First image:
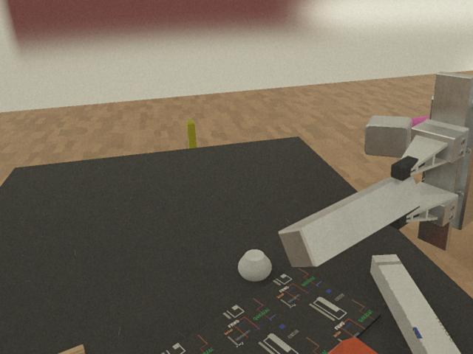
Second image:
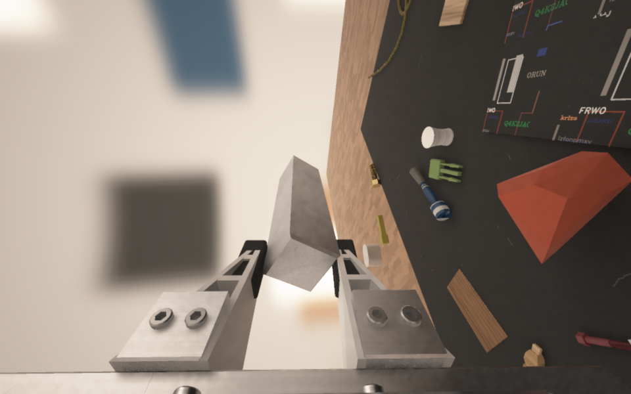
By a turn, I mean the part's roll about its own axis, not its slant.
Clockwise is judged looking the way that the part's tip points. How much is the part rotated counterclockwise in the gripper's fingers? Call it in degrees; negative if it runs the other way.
-32
